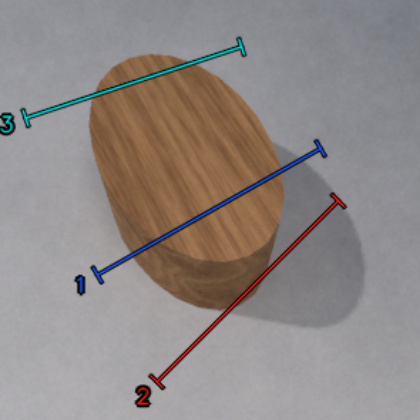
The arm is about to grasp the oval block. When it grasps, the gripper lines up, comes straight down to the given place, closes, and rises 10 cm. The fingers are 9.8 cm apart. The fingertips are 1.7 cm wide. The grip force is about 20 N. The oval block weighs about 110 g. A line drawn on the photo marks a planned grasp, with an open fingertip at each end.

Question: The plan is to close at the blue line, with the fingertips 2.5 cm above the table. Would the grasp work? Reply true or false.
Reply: true
